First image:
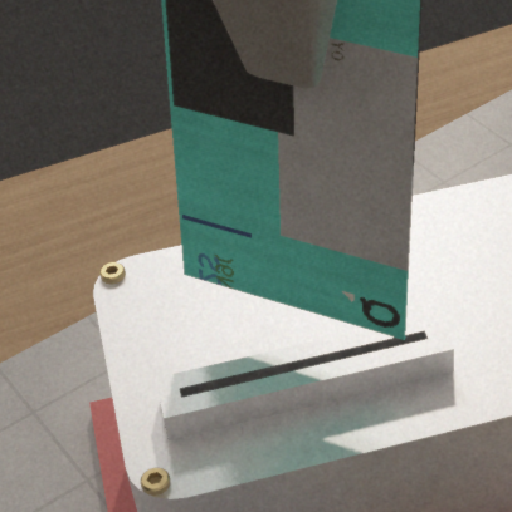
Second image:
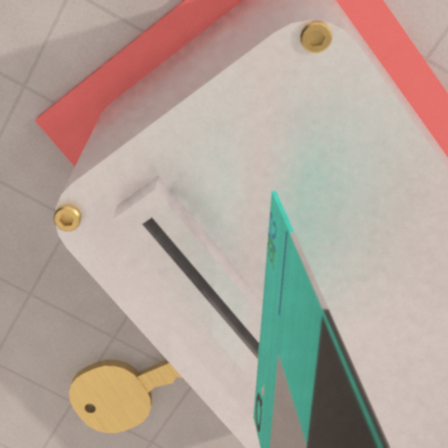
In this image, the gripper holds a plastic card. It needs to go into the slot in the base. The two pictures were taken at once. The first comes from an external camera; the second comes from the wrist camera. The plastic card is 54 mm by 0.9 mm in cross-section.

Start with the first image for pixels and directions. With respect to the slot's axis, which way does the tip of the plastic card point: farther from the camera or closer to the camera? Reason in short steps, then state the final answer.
If it were straight, the plastic card would be seen about 44° from end-on
It's seen about 51° from end-on
Its back end leans 51 - 44 = 7° farther from the camera, so its tip points closer to the camera
=> closer
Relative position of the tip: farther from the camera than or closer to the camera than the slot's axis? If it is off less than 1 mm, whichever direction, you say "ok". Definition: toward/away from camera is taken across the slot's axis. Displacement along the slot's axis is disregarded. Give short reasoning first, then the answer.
The first image: tip at x=291, y=306, slot at x=305, y=363
The second image: tip at x=263, y=310, slot at x=226, y=313
Let g be the gap along the axis, d the offset away from the first image's camera, and s the offset to the right in the first image
s ≈ -1.7 mm
In the first image it looks 12.8 mm out along the axis: 0.67 g + 0.75 d = 12.8
In the second image it looks -0.9 mm out along the axis: 0.51 g - 0.41 d + 0.75 s = -0.9
Solving: g = 8.4 mm, d = 9.6 mm
=> farther
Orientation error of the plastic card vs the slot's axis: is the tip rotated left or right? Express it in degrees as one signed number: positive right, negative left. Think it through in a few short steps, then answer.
Tip at x=291, y=306
50 mm back along its center line: x=287, y=109
If it were straight, that would be at x=272, y=127
The difference has a component of 17.4 px right
At about 5.12 px/mm, that's 17.4 / 5.12 = 3.4 mm
Its back end leans asin(3.4 / 50) = 4° that way, so its tip points left
=> -4
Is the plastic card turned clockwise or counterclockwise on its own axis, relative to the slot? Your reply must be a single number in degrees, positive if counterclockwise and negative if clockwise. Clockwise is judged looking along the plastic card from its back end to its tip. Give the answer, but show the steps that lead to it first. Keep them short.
Across its tip, its midline runs from x=190, y=276 to x=398, y=337
Matched to the slot, that would run from x=175, y=324 to x=402, y=288
So it's rolled about 40° clockwise
=> -40
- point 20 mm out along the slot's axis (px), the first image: x=299, y=299
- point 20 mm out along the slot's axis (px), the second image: x=224, y=365
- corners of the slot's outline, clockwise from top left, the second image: x=141, y=224, x=152, y=217, x=305, y=397, x=295, y=402
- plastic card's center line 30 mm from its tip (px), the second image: x=291, y=399
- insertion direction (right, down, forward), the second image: [0.12, -0.42, 0.90]
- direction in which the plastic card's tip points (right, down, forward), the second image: [-0.01, -0.42, 0.91]
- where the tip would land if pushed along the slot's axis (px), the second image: x=262, y=290
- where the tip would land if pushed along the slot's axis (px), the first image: x=294, y=332
